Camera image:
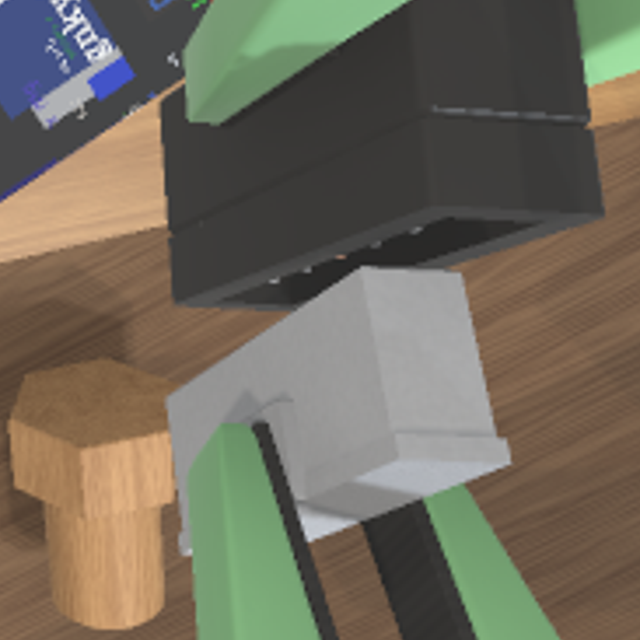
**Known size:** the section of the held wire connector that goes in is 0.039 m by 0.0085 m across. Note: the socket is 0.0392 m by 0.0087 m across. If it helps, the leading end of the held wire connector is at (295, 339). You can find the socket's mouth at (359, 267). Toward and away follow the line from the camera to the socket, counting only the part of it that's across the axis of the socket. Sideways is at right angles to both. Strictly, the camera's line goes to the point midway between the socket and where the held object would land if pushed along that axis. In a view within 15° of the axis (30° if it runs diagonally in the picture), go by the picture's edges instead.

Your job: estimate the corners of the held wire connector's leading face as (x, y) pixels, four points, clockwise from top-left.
(165, 395), (359, 264), (460, 269), (244, 398)
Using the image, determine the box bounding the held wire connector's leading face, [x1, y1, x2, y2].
[165, 264, 460, 398]
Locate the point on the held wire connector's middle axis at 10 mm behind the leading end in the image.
(312, 445)
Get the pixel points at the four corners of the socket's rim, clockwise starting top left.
(214, 301), (446, 217), (544, 222), (291, 305)
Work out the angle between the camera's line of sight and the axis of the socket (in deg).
78.6
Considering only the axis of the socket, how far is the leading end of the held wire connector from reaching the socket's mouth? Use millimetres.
7.6 mm
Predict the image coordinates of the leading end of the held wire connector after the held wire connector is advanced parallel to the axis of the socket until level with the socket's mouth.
(287, 259)
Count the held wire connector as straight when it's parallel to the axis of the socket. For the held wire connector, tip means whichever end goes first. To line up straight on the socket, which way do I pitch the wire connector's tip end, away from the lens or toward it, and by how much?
Toward the lens, 7.7°
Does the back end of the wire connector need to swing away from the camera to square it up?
Yes
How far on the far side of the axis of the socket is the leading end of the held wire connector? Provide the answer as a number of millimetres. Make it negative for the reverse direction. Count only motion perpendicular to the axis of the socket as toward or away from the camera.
-5.4
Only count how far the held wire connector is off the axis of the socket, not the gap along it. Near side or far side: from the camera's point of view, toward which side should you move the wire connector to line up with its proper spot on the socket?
Far side
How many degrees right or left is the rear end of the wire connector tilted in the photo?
4.1° right.
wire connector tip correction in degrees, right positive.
4.1
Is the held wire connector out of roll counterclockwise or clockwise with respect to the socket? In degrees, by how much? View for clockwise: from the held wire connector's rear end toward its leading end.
2.5° counterclockwise
